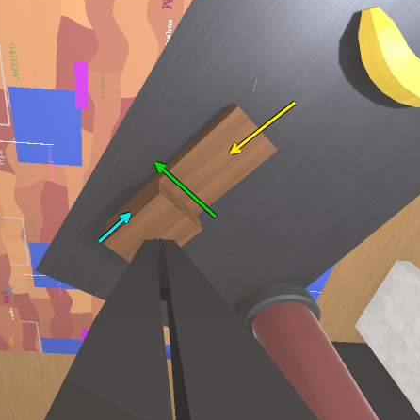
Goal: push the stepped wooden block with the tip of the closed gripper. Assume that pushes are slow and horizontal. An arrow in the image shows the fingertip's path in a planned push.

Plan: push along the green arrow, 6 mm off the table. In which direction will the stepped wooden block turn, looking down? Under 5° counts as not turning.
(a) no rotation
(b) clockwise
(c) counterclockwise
c
